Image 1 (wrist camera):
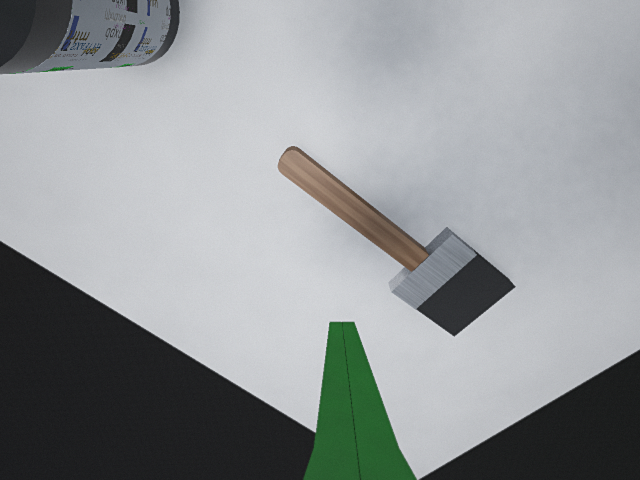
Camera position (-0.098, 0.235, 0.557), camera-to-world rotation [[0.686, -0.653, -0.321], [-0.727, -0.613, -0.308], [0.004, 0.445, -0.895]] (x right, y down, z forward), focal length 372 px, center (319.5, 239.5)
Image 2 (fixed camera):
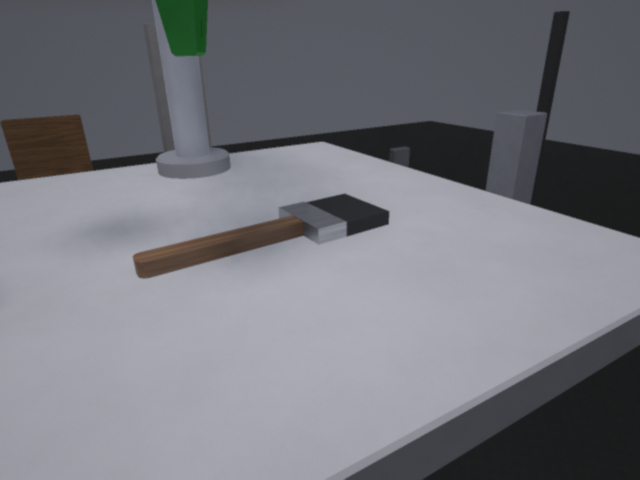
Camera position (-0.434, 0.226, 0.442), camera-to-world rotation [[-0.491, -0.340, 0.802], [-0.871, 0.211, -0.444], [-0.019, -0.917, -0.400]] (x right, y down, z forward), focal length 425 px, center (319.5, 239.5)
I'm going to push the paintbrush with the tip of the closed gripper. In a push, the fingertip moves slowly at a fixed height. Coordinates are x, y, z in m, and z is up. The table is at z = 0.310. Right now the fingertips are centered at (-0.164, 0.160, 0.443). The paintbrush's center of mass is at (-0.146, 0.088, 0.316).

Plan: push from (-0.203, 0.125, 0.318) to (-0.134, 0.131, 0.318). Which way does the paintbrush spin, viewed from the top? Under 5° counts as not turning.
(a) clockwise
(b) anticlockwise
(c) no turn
a
